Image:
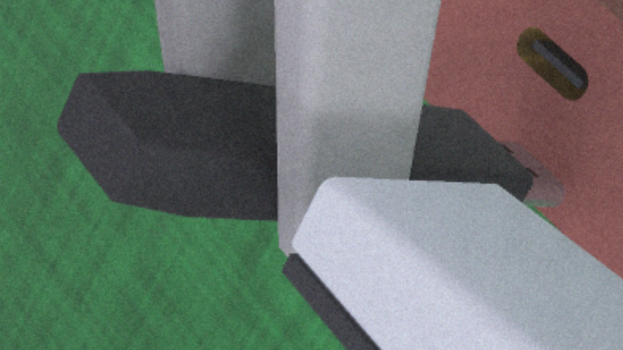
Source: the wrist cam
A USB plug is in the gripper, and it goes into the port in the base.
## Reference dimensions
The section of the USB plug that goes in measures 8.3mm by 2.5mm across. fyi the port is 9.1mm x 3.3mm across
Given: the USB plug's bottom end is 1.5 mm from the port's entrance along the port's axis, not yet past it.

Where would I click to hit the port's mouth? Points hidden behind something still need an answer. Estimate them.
(551, 63)
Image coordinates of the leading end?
(535, 174)
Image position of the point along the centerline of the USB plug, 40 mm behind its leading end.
(185, 144)
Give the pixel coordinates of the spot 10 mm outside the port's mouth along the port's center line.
(483, 56)
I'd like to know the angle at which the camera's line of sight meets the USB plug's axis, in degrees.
39°
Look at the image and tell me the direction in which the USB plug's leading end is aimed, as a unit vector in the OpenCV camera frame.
[0.74, 0.00, 0.67]
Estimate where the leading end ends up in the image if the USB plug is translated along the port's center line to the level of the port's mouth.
(544, 174)
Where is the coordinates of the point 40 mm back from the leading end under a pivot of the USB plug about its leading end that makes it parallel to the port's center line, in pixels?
(202, 167)
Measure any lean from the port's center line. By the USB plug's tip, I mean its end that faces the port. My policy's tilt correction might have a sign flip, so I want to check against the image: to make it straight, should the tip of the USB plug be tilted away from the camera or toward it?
The tip should be tilted away from the camera.
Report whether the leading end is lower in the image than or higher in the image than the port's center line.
Lower
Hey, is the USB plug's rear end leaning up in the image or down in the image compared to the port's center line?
Up
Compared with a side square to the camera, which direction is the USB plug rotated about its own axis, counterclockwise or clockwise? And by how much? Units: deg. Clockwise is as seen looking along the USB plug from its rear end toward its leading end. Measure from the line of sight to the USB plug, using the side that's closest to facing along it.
Clockwise, 31°
